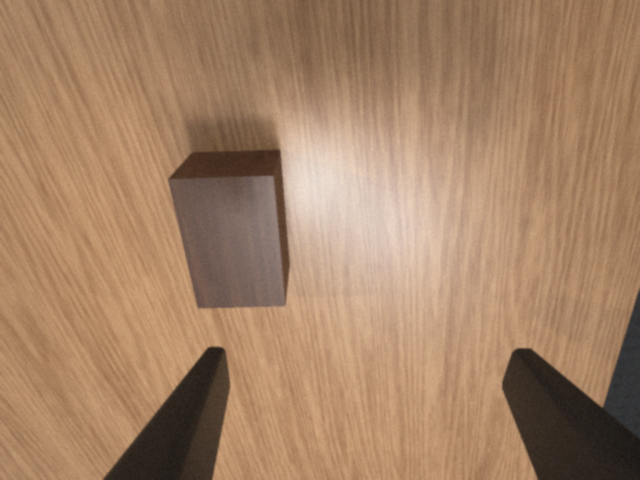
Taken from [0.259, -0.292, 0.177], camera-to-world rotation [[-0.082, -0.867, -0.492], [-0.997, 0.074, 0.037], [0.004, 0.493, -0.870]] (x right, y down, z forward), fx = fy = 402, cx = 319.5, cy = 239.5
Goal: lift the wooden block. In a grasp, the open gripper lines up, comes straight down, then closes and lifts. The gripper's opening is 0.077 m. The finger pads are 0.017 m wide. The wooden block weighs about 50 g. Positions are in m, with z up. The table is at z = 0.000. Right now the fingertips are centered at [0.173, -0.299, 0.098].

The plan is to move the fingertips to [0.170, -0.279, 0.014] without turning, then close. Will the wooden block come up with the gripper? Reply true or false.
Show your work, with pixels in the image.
Open fingertips: [222, 235] and [388, 236]
Their height above the table: 0.014 m
Way in: a finger hits the wooden block at [209, 243].
Answer: false

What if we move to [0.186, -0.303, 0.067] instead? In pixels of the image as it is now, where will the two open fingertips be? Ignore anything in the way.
[251, 262] and [487, 264]

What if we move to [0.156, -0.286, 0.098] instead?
[198, 410] and [456, 410]
